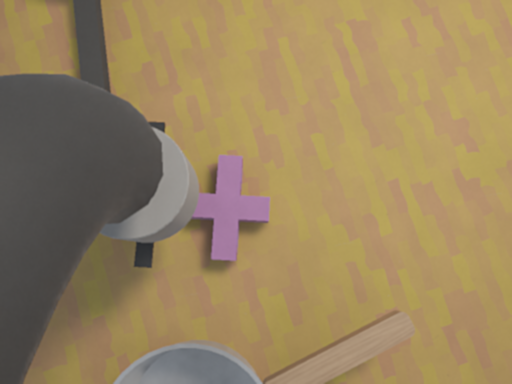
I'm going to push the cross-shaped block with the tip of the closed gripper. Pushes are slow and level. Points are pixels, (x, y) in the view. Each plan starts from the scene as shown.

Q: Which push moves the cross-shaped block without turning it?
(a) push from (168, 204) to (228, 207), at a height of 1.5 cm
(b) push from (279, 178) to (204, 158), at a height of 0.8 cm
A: (a)

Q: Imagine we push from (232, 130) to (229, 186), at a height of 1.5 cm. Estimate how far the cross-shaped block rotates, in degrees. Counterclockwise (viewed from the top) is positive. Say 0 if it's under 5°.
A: 0

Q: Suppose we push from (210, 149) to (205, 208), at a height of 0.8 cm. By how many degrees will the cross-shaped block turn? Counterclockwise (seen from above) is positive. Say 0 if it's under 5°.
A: 23

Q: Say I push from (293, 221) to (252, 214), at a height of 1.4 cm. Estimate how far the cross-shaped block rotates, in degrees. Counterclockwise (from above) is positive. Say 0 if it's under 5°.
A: 0

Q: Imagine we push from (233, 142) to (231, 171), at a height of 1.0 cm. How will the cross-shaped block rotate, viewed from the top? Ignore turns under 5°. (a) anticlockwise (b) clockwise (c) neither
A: c

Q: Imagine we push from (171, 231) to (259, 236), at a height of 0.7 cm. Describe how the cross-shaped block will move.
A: It slides, and turns counterclockwise by about 45° (seen from above).

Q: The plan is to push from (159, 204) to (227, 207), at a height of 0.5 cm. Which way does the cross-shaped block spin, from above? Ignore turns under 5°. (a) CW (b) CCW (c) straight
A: c

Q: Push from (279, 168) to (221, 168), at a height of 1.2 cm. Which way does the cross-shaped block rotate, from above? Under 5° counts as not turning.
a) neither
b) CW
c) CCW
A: c

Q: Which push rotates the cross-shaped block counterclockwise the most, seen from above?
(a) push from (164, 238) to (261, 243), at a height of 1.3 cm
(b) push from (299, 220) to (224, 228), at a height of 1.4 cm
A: (a)
